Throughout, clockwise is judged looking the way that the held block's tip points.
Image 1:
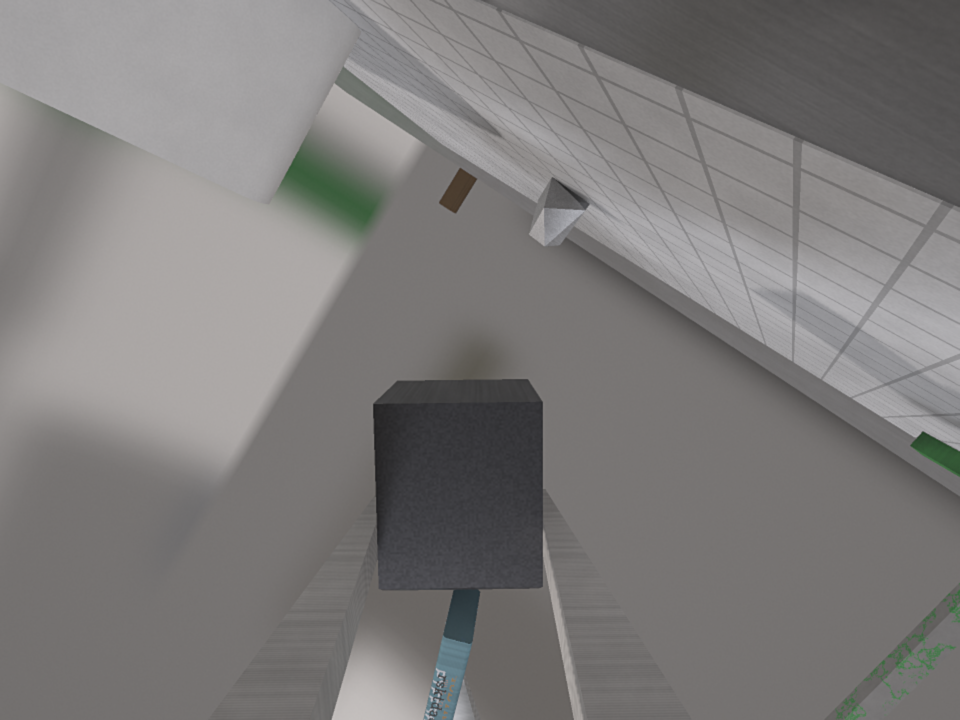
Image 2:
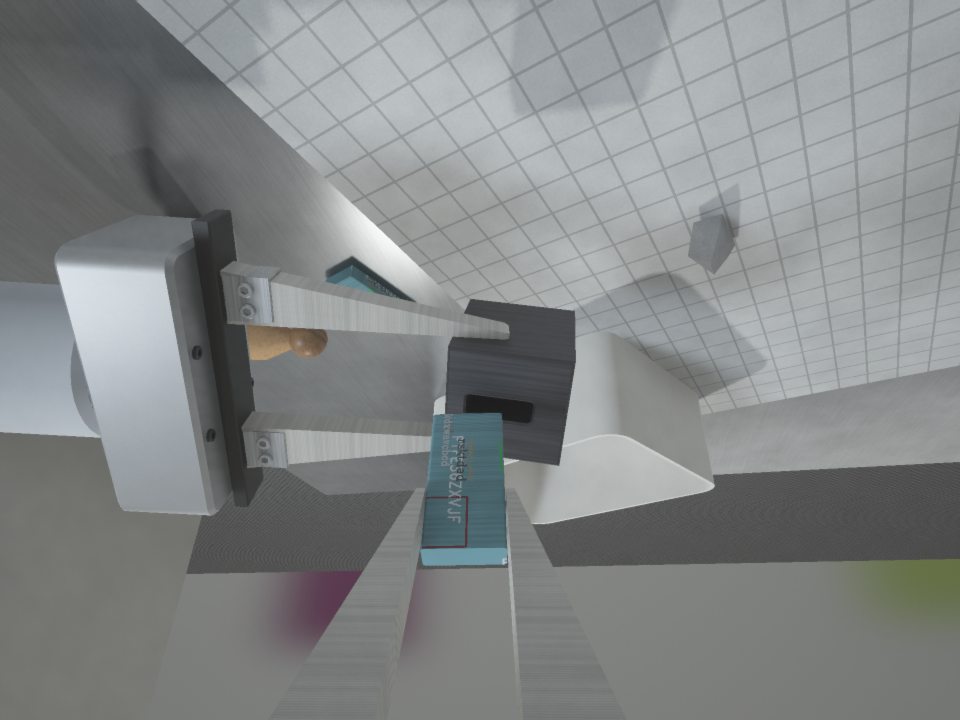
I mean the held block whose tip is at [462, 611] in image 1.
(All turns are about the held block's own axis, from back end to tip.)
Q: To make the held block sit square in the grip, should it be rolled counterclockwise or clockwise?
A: clockwise
